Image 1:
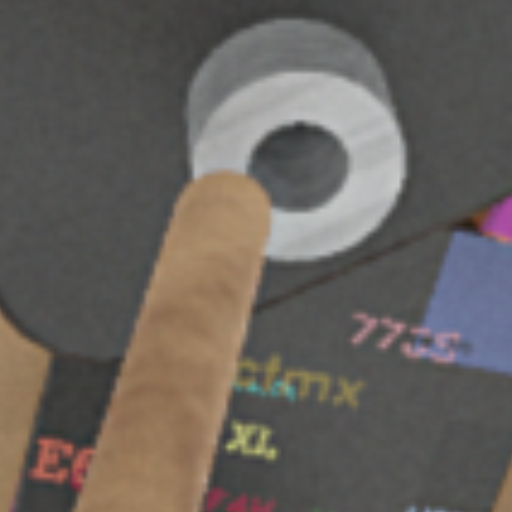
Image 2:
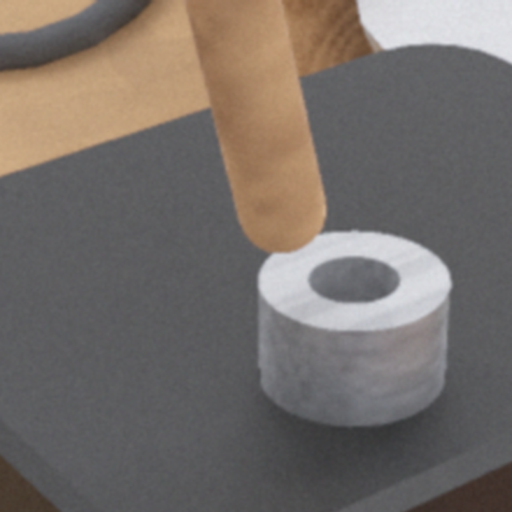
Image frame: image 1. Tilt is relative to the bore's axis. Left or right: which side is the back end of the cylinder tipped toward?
Left

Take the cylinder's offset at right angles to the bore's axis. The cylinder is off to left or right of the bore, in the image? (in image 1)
Left

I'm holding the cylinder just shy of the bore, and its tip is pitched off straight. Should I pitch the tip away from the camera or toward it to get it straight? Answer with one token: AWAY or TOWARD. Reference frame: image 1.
TOWARD

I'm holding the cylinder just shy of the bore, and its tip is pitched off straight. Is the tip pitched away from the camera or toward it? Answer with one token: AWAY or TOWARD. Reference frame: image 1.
AWAY
